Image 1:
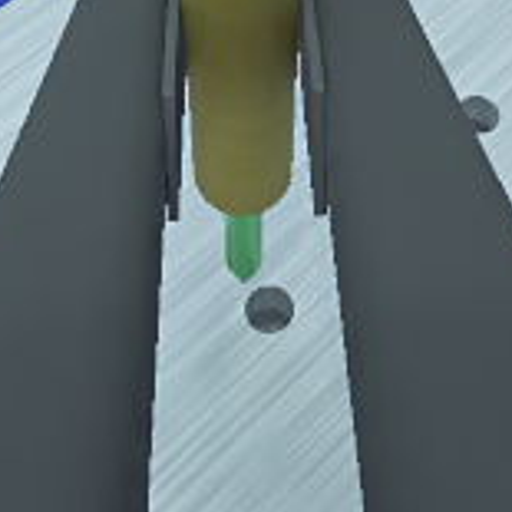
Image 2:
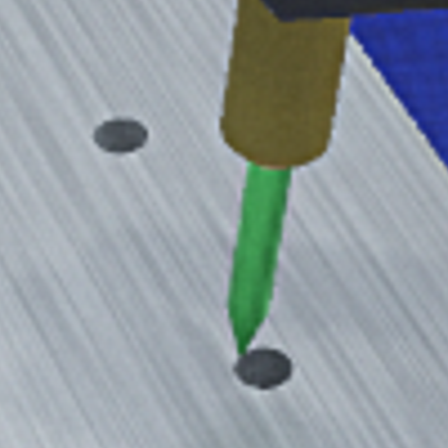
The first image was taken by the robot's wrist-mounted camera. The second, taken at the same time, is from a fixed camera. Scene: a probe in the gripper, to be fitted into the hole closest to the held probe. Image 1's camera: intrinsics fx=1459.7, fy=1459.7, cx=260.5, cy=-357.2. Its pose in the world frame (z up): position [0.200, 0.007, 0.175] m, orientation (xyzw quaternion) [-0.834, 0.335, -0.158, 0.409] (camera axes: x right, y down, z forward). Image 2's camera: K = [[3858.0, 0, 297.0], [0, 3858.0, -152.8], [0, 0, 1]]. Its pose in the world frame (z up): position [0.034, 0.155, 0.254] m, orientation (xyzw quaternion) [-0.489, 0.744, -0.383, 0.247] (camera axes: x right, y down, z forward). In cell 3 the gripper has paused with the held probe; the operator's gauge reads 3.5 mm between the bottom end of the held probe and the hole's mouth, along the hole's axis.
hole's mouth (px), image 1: x=269, y=309
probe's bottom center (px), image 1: x=244, y=280
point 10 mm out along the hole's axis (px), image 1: x=268, y=256
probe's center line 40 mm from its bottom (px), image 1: x=241, y=79
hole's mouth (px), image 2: x=263, y=368
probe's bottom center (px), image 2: x=240, y=353
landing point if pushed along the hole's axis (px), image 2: x=240, y=384
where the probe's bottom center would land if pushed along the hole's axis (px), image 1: x=244, y=298
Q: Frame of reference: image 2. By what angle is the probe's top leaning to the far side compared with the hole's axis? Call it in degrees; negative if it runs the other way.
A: -2
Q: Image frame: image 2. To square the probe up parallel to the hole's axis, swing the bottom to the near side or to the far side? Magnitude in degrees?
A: near side, 2 deg
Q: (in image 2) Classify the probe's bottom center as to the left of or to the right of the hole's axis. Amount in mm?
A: left, 2 mm
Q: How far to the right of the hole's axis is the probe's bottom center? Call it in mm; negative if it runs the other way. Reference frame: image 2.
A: -2
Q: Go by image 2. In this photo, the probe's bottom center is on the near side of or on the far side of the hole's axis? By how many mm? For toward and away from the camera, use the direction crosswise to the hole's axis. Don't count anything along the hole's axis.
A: near side, 2 mm
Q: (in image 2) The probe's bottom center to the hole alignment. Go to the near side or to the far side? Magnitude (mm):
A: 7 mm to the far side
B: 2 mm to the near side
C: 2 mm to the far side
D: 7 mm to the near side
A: C
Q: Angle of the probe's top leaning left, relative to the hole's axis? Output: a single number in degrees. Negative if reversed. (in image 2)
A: -6
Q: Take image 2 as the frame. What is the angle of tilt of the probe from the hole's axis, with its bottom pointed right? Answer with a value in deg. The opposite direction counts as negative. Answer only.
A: -6
